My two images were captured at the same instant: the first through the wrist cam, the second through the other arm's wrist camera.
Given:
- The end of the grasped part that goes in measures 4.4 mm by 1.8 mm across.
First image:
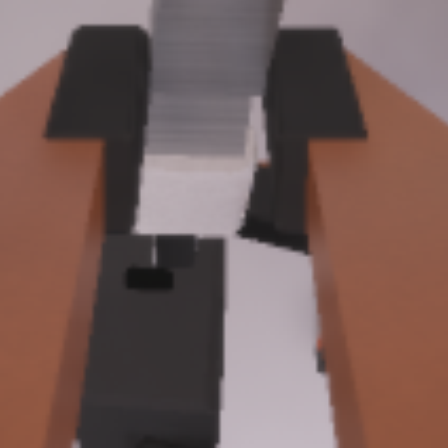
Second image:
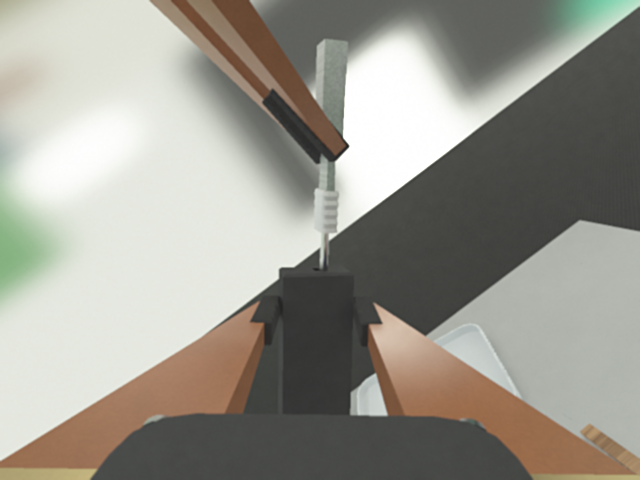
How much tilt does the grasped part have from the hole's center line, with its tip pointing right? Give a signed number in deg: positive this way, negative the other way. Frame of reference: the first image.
-4.2

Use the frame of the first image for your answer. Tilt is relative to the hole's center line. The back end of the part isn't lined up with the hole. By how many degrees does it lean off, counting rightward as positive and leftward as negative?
+4.2°

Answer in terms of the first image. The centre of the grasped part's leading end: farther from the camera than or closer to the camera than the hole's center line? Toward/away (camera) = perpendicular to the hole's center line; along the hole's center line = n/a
Farther

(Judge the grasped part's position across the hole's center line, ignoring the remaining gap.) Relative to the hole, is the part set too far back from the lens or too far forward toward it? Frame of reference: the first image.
Too far back from the lens, 2 mm.
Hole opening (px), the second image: [316, 269]
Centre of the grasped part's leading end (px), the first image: [173, 259]
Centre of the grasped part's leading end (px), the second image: [323, 269]
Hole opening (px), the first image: [149, 279]
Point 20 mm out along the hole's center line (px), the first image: [144, 200]
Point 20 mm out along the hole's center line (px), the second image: [317, 213]
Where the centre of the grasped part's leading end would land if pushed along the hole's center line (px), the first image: [173, 260]
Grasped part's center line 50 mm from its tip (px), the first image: [210, 23]
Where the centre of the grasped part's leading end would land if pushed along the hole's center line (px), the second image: [323, 270]
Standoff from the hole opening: 0 mm
